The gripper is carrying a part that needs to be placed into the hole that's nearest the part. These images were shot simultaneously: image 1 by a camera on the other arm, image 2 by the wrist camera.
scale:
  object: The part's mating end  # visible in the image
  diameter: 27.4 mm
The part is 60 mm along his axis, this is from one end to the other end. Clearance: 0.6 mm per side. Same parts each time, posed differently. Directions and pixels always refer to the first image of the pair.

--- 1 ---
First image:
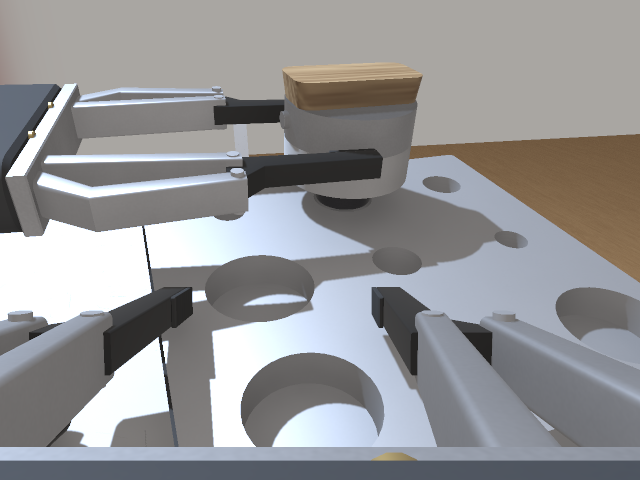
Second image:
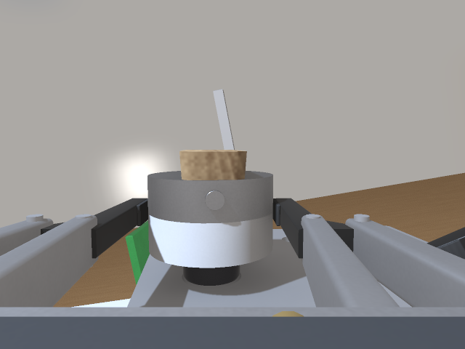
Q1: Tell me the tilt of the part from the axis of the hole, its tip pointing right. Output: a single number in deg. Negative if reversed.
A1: 0
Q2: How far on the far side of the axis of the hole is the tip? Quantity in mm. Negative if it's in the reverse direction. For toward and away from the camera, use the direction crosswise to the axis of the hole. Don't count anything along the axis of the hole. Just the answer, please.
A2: 0.0

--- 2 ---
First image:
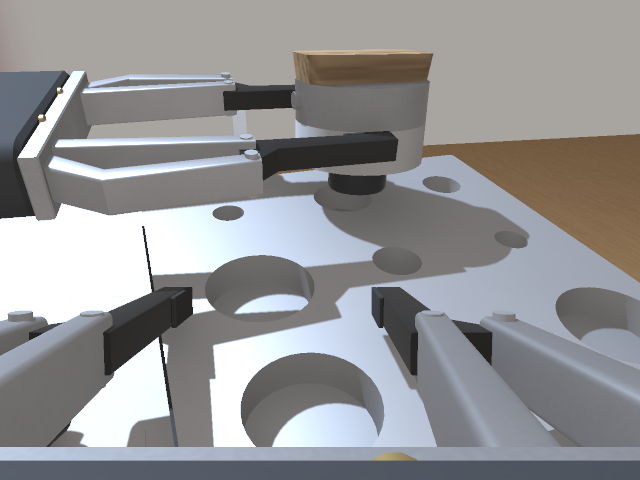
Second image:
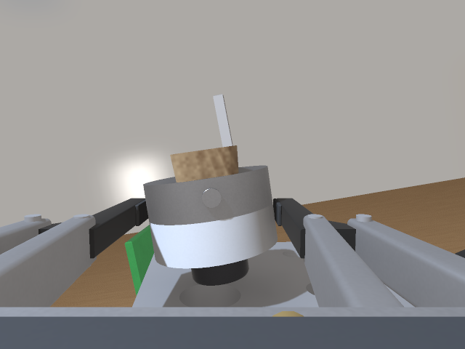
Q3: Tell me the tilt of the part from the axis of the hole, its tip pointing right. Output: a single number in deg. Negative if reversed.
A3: 3
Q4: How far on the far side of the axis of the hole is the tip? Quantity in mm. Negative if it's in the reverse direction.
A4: -3.0

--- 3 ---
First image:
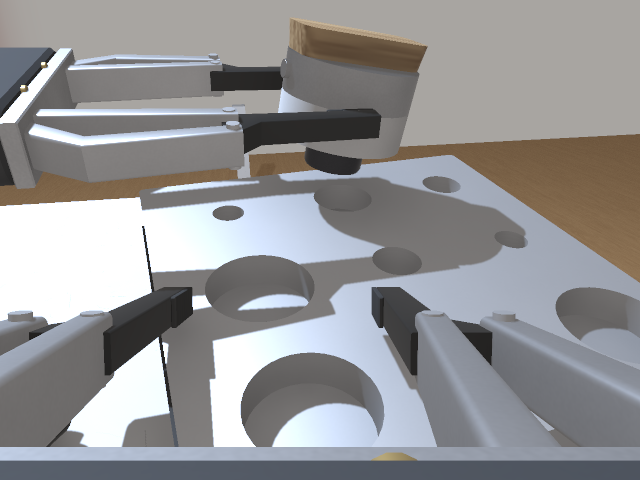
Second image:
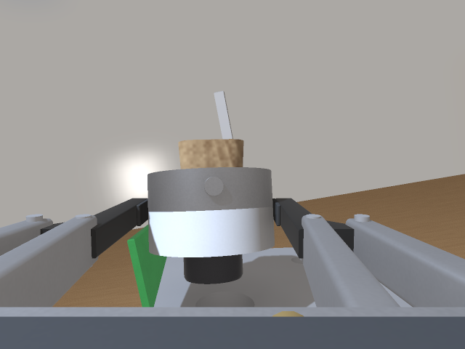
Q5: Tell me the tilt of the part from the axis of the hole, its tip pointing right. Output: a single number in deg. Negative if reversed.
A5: -8
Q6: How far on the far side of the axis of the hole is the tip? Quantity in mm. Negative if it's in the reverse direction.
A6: 3.3

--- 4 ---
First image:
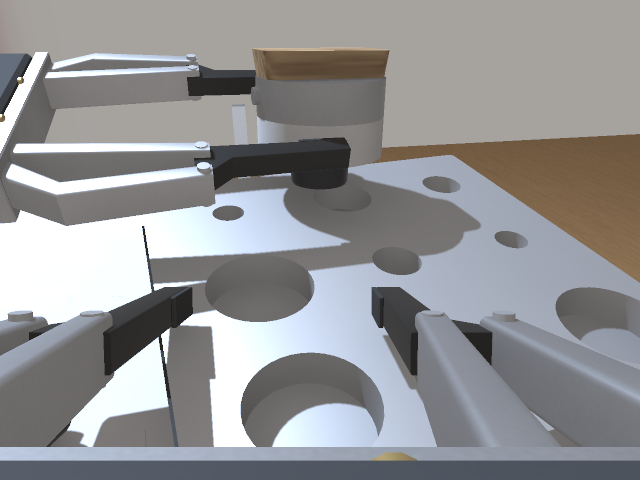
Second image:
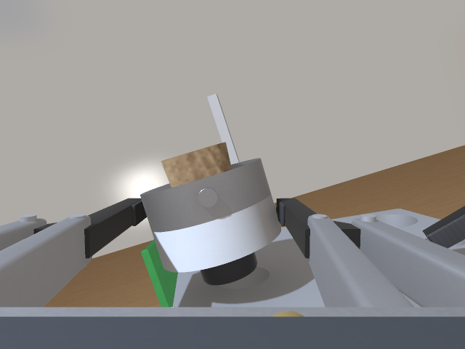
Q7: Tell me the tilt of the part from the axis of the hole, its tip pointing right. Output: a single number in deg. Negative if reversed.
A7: 2
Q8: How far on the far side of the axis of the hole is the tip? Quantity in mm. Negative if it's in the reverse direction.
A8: 1.2
